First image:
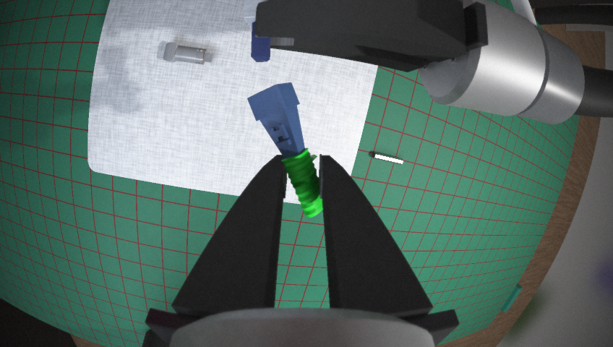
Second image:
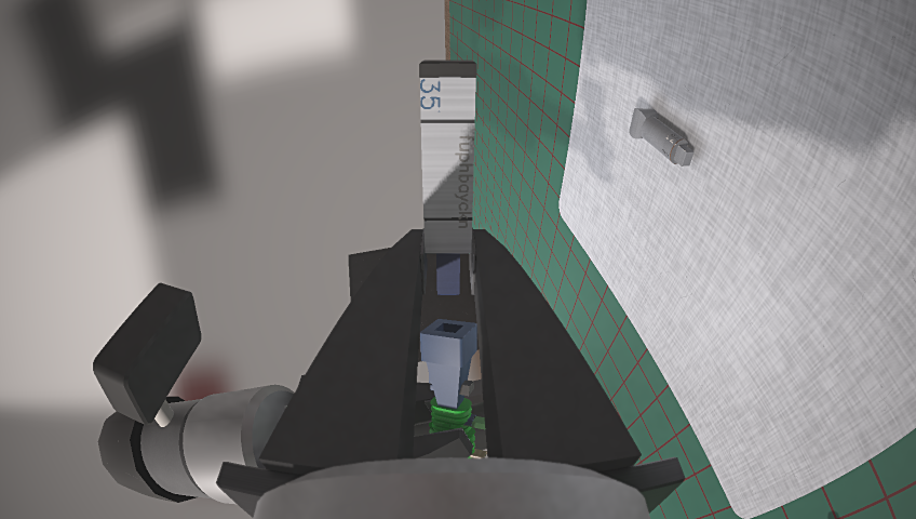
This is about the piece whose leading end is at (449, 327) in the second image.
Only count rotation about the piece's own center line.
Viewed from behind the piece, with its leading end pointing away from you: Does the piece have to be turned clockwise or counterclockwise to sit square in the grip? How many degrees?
clockwise, 22.6°
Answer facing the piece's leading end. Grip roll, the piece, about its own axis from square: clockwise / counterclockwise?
clockwise
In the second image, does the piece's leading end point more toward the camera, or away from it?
toward
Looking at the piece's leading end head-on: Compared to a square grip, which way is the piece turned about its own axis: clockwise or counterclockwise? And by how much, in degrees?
clockwise, 22.6°
